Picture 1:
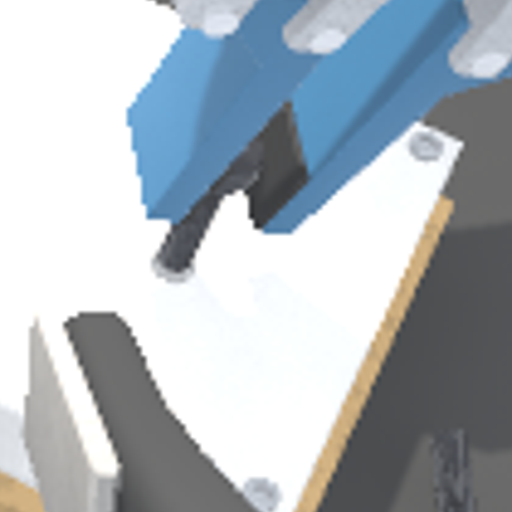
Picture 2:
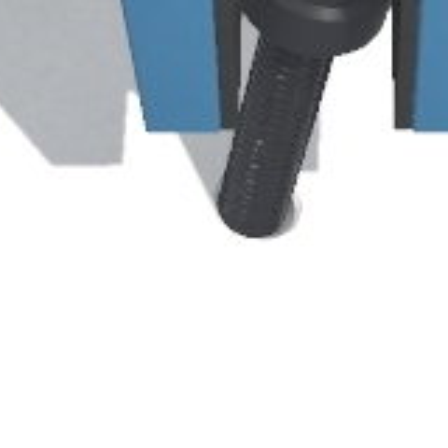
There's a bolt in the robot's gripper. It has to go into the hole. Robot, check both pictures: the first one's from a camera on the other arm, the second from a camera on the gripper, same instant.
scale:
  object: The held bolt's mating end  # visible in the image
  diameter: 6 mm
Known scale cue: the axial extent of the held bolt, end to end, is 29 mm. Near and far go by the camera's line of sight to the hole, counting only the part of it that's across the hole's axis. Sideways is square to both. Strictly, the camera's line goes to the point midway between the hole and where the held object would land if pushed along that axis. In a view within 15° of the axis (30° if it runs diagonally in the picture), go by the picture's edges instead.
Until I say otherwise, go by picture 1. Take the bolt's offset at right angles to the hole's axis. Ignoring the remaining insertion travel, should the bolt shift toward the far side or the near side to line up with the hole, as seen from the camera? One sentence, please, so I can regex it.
It should shift toward the near side.
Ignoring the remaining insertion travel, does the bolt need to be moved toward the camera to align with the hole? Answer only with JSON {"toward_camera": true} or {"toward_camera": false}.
{"toward_camera": true}
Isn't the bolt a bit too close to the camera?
No
